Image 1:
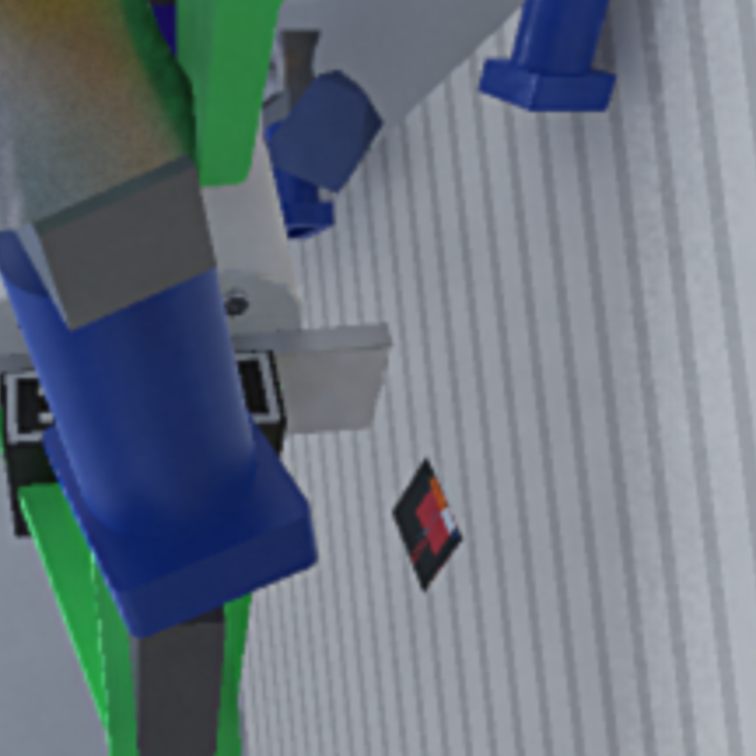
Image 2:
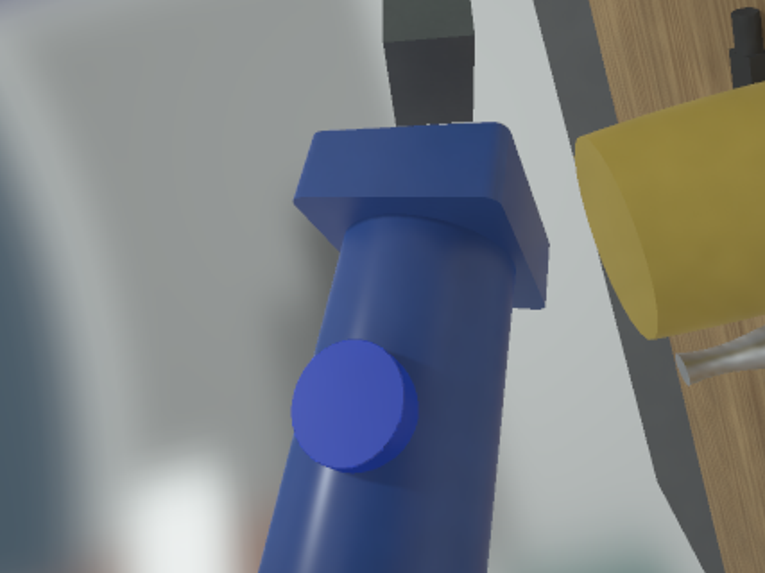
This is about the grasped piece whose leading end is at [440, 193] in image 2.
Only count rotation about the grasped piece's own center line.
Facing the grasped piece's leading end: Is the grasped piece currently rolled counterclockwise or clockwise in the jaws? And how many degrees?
clockwise, 15°

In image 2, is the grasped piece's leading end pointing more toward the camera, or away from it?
away

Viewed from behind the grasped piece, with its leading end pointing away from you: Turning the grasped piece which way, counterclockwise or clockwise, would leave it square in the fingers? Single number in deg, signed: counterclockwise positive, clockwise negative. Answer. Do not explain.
-15
